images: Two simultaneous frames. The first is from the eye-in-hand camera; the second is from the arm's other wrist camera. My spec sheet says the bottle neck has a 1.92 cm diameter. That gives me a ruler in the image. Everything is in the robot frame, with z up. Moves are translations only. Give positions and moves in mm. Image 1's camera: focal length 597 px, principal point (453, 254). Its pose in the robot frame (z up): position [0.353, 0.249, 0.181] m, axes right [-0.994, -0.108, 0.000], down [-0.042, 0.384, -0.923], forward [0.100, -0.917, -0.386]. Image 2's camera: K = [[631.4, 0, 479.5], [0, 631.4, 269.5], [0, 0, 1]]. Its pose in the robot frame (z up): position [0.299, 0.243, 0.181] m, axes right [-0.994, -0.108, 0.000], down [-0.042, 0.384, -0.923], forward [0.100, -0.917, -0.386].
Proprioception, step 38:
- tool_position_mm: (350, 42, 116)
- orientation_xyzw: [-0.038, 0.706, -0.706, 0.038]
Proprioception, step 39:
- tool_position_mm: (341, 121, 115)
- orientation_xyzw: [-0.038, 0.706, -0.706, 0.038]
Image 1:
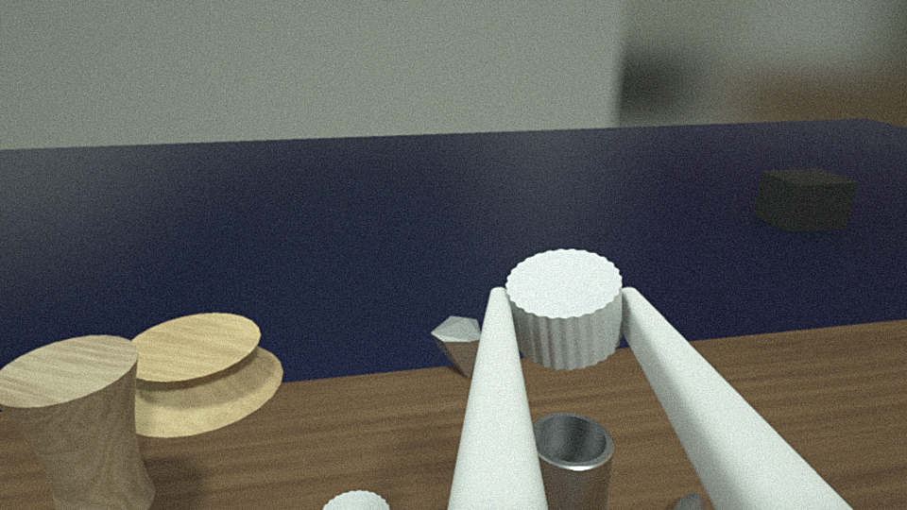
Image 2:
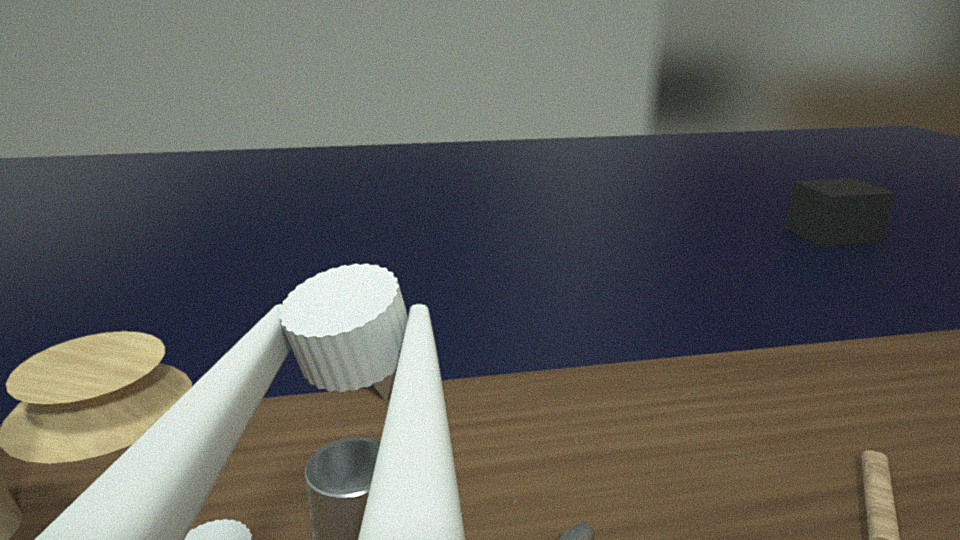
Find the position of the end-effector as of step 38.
(350, 42, 116)
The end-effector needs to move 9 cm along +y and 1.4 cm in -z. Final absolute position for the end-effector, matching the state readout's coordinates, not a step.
(341, 211, 101)
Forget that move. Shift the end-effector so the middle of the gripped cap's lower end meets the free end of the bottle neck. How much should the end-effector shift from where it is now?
(-1, 15, -19)
